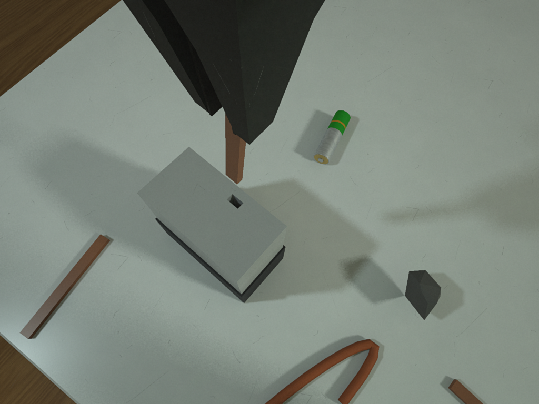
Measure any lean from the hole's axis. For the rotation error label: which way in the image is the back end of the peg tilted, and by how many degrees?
Right, 5°

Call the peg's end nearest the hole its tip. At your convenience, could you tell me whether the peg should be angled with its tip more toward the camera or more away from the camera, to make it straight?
Toward

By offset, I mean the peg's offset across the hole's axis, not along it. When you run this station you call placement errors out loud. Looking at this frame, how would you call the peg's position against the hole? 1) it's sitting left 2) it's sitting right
2

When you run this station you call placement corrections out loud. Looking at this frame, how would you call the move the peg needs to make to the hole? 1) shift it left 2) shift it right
1

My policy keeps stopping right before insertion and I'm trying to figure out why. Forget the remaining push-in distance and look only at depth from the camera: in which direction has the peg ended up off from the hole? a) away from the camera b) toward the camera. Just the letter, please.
b

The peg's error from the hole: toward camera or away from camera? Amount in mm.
Toward camera, 2 mm.
